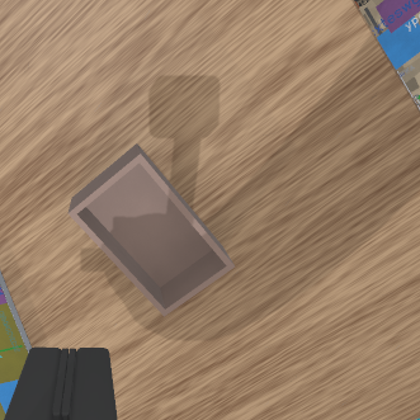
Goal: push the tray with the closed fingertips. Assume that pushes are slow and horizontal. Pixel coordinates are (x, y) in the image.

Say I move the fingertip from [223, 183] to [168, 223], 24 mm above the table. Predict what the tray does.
It slides along with almost no turn.

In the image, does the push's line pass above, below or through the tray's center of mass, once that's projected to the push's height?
Through it

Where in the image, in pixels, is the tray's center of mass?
[150, 228]

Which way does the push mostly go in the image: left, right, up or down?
left
